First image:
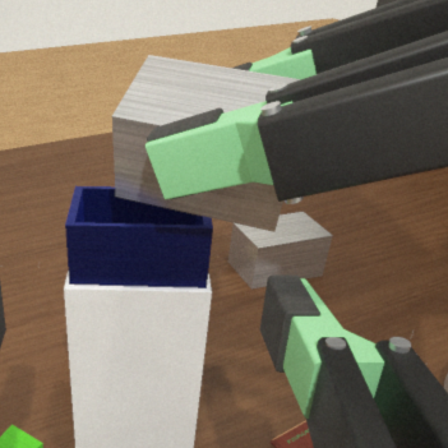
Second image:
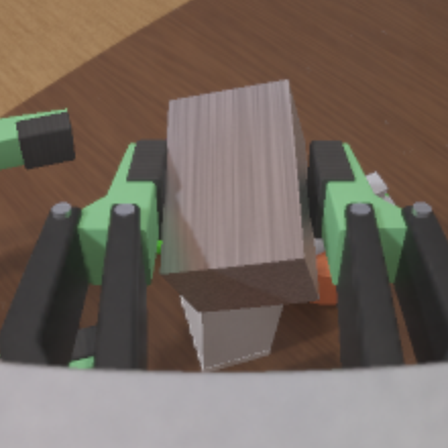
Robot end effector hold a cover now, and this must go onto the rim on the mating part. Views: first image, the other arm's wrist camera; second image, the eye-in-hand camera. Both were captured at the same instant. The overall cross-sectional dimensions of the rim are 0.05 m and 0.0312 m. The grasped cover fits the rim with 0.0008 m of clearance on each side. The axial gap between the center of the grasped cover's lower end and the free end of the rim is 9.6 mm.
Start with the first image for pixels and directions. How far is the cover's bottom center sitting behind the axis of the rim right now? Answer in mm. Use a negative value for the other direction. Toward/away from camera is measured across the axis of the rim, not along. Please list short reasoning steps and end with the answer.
The first image: bottom at (205, 180), rim at (139, 205)
The second image: bottom at (255, 223), rim at (227, 183)
Let g be the gap along the axis, d the offset away from the first image's camera, and s the offset to the right in the first image
s ≈ 22.8 mm
In the first image it looks 9.2 mm out along the axis: 0.89 g + 0.45 d - 0.03 s = 9.2
In the second image it looks 9.1 mm across the axis (right is positive): 0.96 d + 0.28 s = 9.1
Solving: g = 9.7 mm, d = 2.8 mm
Answer: +2.8
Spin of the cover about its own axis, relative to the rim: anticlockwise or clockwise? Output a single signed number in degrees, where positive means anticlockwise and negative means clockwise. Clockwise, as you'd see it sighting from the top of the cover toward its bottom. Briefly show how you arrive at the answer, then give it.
Across its bottom, its midline runs from (132, 164) to (284, 196)
Matched to the rim, that would run from (128, 179) to (284, 180)
So it's rolled about 17° clockwise
Answer: -17
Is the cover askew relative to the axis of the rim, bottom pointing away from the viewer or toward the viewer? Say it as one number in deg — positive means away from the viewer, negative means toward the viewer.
+17
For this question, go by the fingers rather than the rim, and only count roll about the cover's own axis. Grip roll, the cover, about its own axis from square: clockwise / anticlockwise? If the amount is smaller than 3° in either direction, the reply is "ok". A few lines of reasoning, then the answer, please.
Across its bottom, its midline runs from (132, 164) to (284, 196)
Square in the fingers, that would run from (132, 164) to (284, 197)
So it's rolled about 1° anticlockwise
Answer: ok
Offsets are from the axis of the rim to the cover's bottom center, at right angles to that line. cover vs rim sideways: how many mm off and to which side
22.8 mm, right
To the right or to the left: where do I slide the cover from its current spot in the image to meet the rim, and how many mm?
To the left, 22.8 mm
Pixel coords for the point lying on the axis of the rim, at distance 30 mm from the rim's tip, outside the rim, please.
(141, 122)
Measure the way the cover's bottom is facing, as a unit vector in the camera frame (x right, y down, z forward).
[0.03, 0.60, 0.80]
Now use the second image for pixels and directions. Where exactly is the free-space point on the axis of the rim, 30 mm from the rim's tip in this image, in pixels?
(230, 126)
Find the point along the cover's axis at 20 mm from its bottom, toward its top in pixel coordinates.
(239, 192)
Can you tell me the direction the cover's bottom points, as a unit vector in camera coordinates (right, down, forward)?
[0.26, 0.52, 0.81]
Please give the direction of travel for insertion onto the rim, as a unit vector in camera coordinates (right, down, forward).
[-0.02, 0.60, 0.80]
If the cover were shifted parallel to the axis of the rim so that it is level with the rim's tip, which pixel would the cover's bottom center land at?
(253, 238)
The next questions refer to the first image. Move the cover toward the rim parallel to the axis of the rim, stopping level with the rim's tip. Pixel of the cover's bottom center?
(203, 205)
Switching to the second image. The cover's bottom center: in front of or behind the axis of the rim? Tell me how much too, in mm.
20.7 mm in front
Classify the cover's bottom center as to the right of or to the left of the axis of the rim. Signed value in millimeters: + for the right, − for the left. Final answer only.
+10.1
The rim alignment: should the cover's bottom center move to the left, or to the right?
Left
